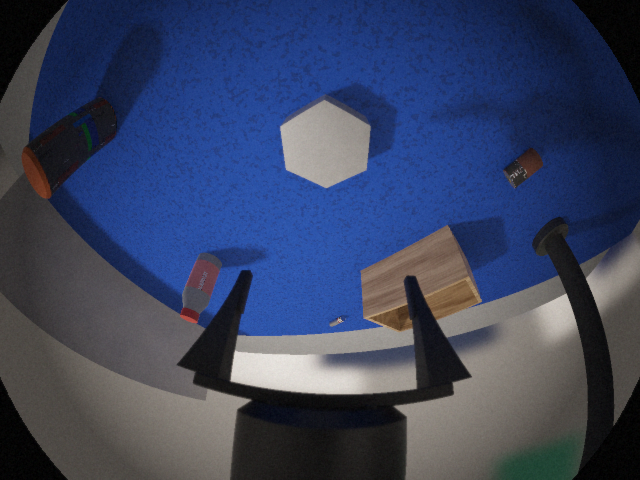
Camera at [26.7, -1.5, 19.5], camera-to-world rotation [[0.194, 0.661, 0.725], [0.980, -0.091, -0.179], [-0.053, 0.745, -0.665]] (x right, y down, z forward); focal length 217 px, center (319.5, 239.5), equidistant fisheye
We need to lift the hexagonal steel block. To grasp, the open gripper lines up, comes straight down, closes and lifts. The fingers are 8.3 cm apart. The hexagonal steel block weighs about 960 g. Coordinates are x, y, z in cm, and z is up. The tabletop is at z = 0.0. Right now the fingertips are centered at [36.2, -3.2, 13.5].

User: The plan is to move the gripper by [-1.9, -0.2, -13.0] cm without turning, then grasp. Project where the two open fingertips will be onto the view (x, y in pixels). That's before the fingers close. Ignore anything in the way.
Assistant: [281, 142] and [370, 143]

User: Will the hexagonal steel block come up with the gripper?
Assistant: Yes.
